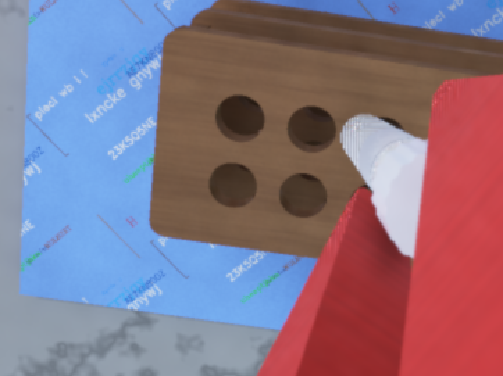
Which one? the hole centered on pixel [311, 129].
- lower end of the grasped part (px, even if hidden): [364, 137]
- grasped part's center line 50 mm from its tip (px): [388, 158]
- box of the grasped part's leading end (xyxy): [343, 116, 385, 158]
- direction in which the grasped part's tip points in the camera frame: [-0.15, -0.07, 0.99]
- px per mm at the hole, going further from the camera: 4.1
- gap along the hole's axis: 6.9 mm
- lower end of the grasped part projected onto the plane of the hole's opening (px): [365, 128]
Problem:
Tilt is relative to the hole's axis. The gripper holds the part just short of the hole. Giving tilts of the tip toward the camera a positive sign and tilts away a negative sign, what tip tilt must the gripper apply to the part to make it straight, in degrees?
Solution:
+15°
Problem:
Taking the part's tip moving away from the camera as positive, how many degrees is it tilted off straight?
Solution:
15°
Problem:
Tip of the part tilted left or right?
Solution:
Left
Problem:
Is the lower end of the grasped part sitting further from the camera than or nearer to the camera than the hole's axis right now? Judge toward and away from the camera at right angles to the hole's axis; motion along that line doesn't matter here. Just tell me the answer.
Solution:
nearer
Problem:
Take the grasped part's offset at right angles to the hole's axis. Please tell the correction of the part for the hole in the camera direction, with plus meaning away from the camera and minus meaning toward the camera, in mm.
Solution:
+3.9 mm
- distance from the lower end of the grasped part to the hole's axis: 12.6 mm
